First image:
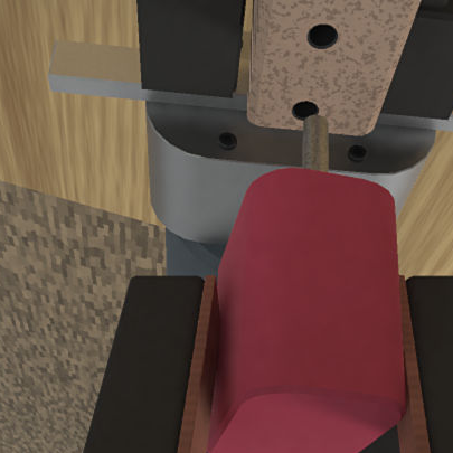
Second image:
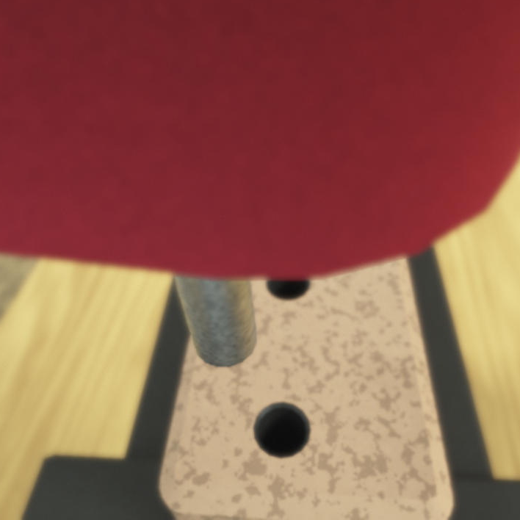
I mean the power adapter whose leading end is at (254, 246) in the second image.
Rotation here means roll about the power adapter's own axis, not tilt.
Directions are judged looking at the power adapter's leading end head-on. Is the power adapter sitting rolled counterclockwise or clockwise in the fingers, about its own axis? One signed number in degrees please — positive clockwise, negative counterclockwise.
-16
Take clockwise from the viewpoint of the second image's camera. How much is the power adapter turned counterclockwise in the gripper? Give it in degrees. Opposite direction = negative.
-16
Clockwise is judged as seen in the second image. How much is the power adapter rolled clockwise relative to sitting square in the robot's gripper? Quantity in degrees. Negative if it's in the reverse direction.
16
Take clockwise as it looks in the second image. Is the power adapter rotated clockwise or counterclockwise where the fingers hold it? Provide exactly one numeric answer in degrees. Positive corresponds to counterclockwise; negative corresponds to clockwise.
-16
